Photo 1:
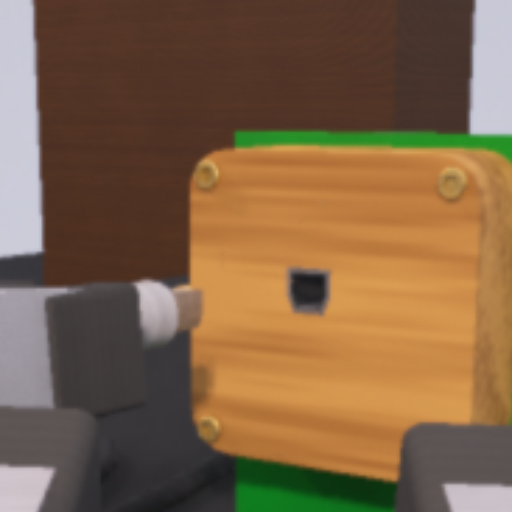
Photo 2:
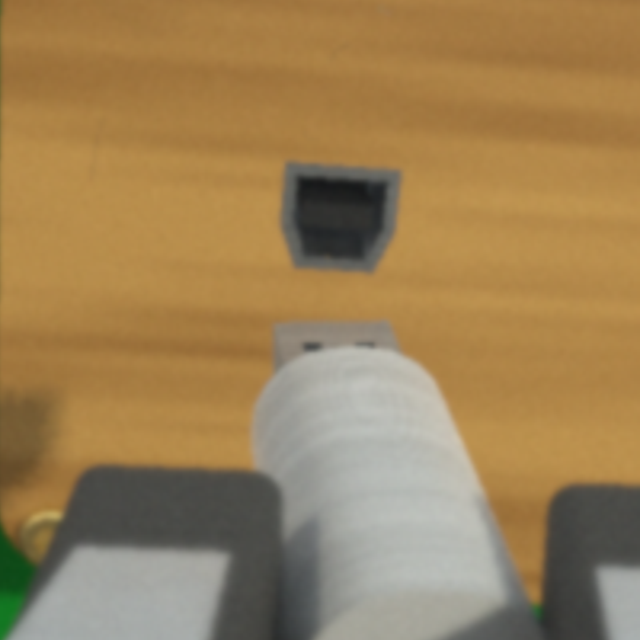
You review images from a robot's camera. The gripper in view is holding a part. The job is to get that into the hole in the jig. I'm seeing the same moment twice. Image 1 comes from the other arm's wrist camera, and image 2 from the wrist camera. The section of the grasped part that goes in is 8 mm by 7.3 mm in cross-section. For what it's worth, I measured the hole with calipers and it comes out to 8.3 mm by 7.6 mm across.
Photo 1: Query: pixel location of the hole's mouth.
(308,291)
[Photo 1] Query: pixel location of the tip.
(186,308)
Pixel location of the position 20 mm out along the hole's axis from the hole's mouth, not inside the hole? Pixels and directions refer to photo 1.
(260,304)
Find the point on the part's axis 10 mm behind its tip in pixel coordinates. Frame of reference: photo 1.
(156,313)
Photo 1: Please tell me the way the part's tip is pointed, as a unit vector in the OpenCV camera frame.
[0.52, -0.17, 0.84]
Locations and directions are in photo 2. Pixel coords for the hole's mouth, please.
(338,218)
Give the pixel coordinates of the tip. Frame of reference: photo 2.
(330,370)
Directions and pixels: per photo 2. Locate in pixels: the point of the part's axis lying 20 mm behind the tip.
(362,480)
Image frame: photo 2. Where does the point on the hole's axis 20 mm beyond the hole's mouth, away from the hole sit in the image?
(357,294)
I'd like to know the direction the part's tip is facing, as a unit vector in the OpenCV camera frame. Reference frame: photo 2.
[-0.12, -0.40, 0.91]
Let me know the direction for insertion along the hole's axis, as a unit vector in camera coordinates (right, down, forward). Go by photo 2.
[-0.09, -0.45, 0.89]
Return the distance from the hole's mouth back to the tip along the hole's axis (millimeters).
41.2
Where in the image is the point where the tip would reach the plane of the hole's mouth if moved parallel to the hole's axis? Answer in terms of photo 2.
(297,196)
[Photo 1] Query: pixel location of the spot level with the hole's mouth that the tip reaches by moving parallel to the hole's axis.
(292,281)
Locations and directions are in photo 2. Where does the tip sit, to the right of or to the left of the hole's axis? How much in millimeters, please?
3.2 mm left
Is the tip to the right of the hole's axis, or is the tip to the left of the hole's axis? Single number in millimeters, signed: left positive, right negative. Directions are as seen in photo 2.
3.2
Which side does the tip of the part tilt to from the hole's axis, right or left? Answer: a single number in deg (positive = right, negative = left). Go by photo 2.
-2
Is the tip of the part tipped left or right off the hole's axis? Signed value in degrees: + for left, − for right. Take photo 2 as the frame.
2
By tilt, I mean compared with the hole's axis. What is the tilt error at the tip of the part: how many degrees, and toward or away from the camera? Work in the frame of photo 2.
2° away from the camera
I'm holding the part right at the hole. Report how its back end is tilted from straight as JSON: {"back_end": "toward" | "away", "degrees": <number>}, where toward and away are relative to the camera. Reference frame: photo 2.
{"back_end": "toward", "degrees": 2}
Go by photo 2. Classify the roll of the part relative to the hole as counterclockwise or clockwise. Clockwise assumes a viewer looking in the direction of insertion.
Counterclockwise
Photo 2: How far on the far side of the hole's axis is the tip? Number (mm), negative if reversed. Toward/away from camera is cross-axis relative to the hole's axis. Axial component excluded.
-2.9
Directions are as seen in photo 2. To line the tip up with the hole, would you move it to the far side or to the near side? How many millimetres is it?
2.9 mm to the far side
